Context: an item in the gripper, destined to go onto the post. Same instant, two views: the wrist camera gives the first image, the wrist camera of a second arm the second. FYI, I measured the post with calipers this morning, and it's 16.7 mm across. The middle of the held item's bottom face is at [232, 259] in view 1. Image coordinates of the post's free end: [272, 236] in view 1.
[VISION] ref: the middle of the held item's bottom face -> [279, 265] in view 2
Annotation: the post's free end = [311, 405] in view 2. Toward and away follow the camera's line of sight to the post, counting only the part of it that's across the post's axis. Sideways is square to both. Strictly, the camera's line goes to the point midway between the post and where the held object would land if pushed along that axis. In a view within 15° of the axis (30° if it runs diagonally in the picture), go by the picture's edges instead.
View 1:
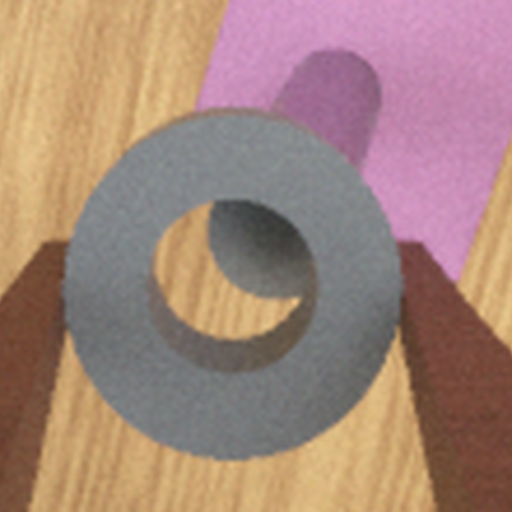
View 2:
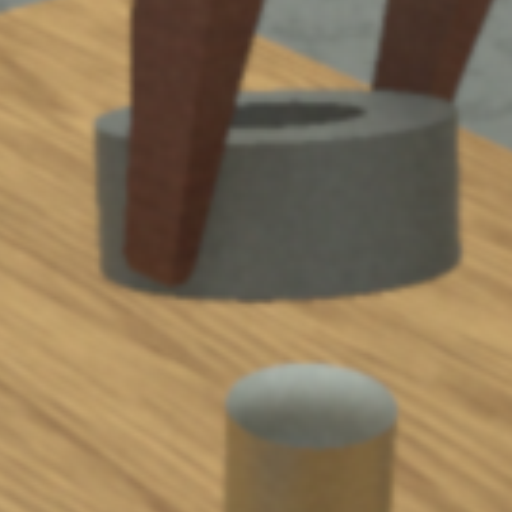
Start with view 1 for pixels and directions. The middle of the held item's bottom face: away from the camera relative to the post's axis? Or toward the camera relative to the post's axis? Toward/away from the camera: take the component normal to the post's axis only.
Toward

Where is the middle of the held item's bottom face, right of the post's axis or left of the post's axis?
Left

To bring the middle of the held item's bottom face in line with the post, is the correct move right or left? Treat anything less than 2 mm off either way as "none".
Right

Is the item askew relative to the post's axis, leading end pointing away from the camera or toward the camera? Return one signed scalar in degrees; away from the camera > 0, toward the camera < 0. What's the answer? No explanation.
15

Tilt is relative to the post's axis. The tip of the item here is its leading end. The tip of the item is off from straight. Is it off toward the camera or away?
away

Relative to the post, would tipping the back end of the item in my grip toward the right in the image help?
No

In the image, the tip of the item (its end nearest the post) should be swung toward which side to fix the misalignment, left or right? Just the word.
right
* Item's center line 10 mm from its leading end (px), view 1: [232, 277]
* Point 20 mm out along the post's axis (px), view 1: [243, 303]
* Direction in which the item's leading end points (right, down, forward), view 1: [0.00, 0.08, 1.00]
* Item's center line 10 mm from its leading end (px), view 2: [275, 163]
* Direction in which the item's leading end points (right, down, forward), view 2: [0.05, 0.99, 0.16]
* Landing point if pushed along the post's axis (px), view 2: [274, 403]
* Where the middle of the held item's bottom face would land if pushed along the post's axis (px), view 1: [256, 212]
